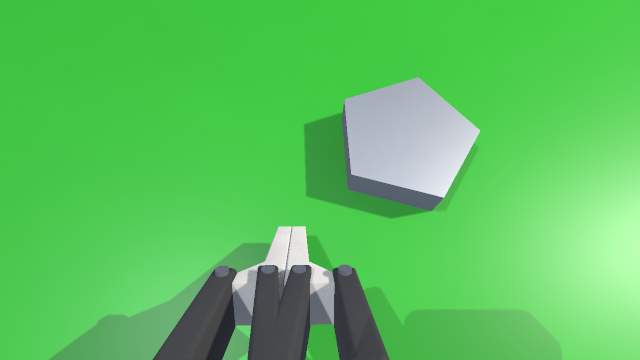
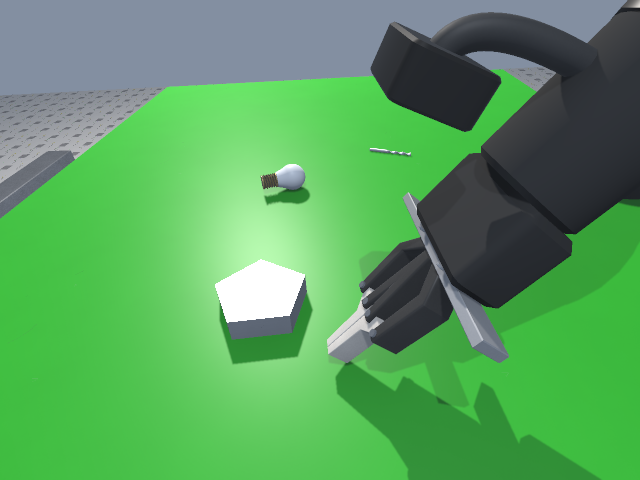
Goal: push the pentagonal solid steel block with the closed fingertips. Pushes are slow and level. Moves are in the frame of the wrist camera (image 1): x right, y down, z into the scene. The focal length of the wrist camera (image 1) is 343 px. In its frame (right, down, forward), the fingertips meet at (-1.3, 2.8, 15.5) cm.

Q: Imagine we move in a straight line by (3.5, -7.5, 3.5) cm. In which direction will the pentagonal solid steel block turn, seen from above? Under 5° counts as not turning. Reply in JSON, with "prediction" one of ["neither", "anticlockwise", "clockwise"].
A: {"prediction": "clockwise"}

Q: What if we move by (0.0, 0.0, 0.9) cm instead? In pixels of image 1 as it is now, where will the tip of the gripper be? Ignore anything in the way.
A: (293, 239)

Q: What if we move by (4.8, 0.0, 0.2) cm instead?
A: (397, 242)
